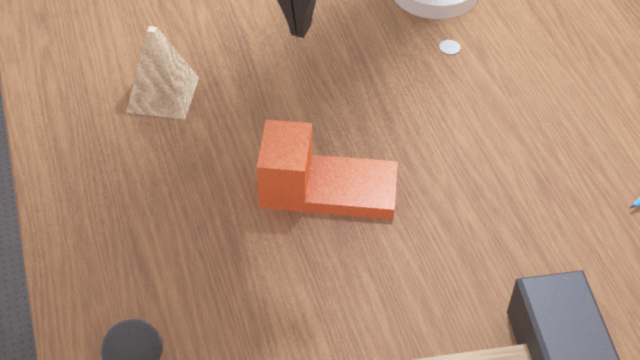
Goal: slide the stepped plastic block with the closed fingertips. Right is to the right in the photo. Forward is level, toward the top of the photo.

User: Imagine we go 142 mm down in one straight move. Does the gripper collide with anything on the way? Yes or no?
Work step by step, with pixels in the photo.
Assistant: Path of the gripper's tip: [301, 31] to [302, 160]
Height above the table: 153 mm to 11 mm
After 103 mm, a finger hits the stepped plastic block at [298, 134].
Answer: Yes
